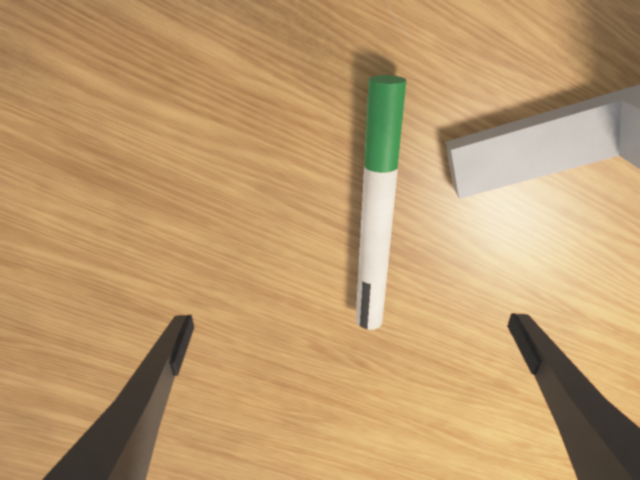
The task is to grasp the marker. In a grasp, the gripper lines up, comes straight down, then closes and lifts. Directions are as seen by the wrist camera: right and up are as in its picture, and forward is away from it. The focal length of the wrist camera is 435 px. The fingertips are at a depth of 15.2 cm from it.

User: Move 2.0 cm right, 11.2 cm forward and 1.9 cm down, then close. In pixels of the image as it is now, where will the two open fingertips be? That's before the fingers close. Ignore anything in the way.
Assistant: (279, 317) and (460, 317)

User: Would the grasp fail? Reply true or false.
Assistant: false

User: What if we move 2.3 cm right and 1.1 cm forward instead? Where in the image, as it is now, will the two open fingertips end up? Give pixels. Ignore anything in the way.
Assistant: (262, 314) and (555, 313)

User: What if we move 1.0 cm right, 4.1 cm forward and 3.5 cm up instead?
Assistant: (243, 224) and (491, 223)

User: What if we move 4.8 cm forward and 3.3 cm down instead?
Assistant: (223, 372) and (463, 371)

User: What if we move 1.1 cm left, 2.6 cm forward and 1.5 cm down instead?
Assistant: (183, 345) and (453, 344)

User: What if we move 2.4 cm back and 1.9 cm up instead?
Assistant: (170, 271) and (543, 269)

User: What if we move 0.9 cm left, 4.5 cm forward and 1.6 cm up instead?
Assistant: (202, 267) and (444, 266)

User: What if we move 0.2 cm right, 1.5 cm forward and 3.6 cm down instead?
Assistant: (208, 407) and (495, 406)
